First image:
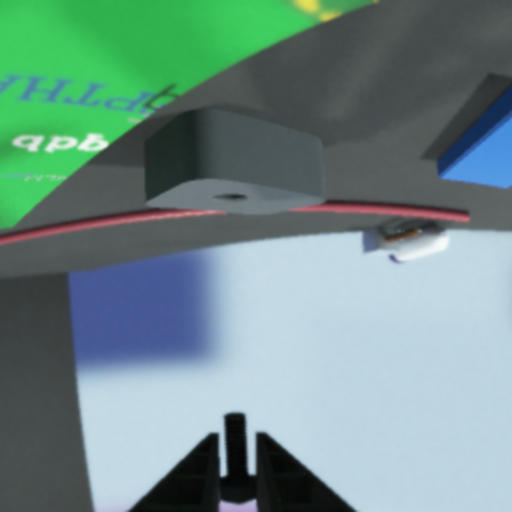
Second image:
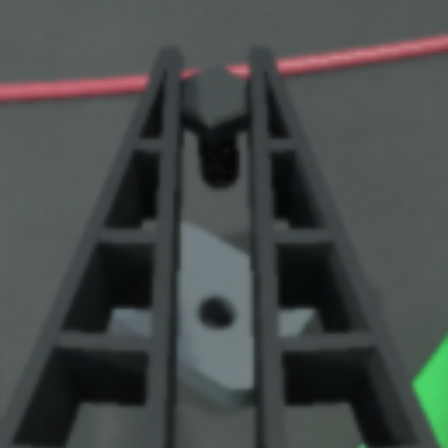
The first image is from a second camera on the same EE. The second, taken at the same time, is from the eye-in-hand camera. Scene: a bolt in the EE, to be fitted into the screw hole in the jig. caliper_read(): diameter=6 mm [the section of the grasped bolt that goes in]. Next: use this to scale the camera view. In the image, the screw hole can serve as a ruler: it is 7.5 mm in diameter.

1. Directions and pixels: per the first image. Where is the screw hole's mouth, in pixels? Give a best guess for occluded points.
(228, 198)

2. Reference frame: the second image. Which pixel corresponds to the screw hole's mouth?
(218, 311)

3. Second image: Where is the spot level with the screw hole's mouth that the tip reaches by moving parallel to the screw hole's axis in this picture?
(219, 300)

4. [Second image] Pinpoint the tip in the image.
(220, 175)

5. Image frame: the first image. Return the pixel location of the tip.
(234, 414)

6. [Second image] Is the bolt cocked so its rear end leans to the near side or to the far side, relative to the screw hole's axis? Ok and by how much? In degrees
near side, 1°

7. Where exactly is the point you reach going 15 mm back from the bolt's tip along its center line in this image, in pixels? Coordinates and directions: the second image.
(216, 122)

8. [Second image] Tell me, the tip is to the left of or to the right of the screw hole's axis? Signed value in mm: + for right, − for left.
0.1

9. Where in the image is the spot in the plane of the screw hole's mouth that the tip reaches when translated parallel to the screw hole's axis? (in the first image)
(228, 200)

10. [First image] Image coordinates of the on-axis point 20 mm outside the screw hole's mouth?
(232, 284)

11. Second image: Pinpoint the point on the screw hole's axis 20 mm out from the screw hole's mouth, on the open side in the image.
(218, 272)

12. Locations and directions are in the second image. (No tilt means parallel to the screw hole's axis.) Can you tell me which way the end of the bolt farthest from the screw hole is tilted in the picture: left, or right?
Left

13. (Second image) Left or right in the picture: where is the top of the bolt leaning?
Left

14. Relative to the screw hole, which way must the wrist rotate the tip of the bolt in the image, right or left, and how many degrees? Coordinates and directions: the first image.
Right, 2 degrees

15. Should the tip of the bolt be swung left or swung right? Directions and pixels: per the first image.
It should be swung right.
